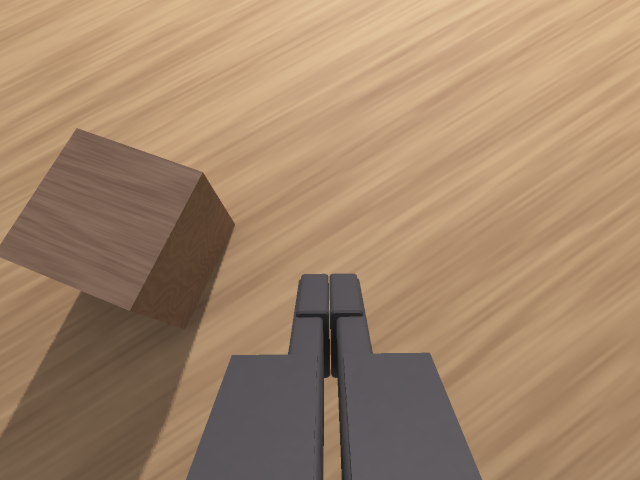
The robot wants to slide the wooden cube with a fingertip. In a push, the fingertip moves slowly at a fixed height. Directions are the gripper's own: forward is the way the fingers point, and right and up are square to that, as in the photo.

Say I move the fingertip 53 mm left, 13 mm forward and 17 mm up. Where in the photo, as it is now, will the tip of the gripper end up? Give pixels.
[159, 237]

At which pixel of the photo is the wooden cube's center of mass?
[135, 236]

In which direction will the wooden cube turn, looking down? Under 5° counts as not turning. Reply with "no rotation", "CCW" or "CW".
no rotation

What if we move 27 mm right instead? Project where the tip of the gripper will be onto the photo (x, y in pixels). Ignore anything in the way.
[420, 301]

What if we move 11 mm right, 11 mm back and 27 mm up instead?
[371, 226]
